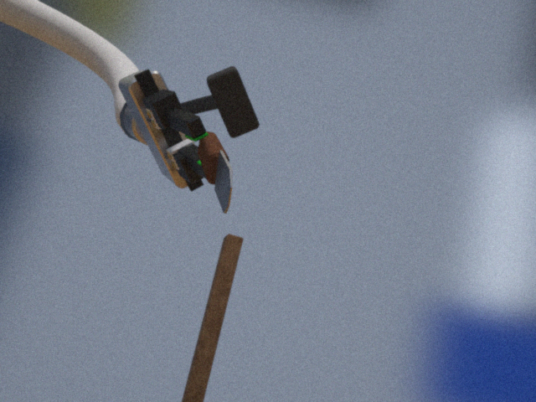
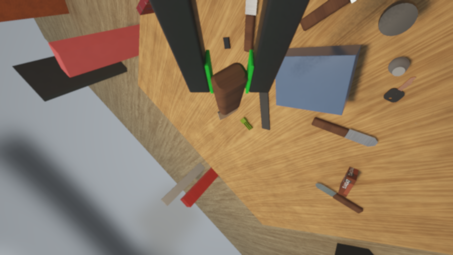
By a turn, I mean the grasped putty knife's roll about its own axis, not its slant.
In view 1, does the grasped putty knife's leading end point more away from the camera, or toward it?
Toward
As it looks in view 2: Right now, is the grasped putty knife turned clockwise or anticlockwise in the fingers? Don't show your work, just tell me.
Anticlockwise
